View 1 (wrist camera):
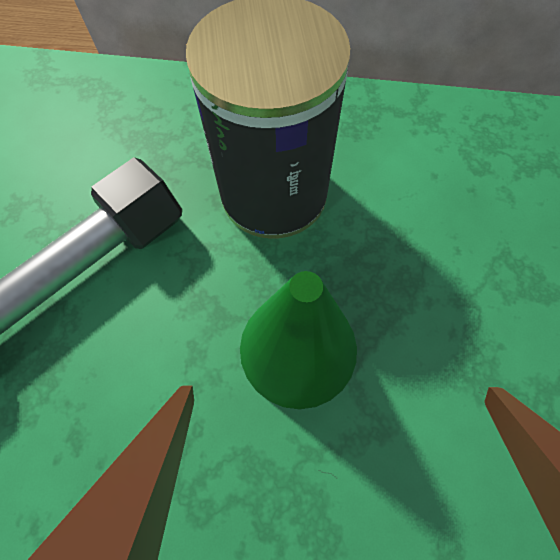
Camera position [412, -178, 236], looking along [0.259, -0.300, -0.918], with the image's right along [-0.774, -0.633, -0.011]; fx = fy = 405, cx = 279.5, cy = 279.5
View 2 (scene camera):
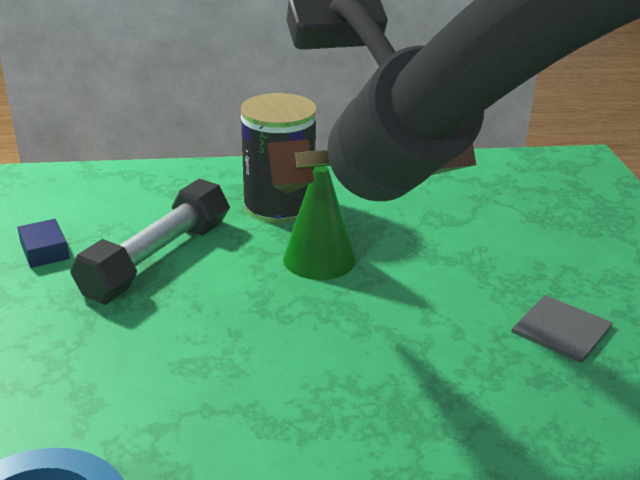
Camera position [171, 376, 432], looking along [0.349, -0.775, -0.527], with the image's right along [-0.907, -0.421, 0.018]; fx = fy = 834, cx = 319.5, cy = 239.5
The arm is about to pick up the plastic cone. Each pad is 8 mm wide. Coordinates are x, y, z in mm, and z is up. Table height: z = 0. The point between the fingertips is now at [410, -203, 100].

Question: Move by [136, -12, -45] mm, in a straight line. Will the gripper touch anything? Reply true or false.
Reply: true

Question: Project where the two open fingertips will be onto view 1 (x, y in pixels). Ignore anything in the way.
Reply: [40, 217] and [221, 217]

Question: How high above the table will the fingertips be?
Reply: 55 mm
